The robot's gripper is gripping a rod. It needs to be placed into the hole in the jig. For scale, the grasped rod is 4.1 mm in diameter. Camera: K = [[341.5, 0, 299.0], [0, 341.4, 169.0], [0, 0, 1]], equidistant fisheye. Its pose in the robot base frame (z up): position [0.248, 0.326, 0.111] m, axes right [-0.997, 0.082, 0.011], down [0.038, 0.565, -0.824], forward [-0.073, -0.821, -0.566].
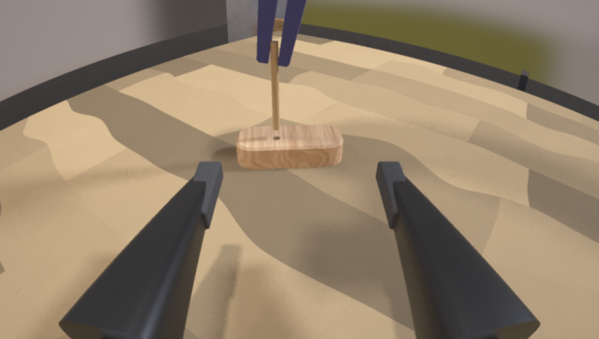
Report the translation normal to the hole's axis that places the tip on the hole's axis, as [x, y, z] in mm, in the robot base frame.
[0.3, 0.6, 0.0]
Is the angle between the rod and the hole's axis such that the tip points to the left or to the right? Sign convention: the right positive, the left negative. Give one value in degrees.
0
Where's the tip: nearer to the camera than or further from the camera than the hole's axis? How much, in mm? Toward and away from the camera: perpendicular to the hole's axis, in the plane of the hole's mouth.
Further, 0.6 mm
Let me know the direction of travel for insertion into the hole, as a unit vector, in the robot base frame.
[0.00, 0.00, -1.00]
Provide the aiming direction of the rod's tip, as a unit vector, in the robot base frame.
[0.00, -0.05, -1.00]
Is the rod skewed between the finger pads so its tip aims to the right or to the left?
Right
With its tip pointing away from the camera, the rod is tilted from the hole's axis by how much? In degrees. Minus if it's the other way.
3
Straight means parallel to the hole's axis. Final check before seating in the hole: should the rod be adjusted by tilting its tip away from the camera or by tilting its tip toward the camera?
It should be adjusted by tilting its tip 3° toward the camera.
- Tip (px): (276, 128)
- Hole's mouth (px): (276, 138)
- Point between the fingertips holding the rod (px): (273, 63)
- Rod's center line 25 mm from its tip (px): (275, 88)
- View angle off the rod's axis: 59 degrees
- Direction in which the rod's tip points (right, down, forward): [-0.01, 0.79, 0.61]
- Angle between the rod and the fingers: 9 degrees
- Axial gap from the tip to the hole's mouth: 5.8 mm
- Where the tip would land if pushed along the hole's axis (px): (276, 137)
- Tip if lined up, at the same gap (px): (275, 129)
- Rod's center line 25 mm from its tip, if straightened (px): (275, 87)
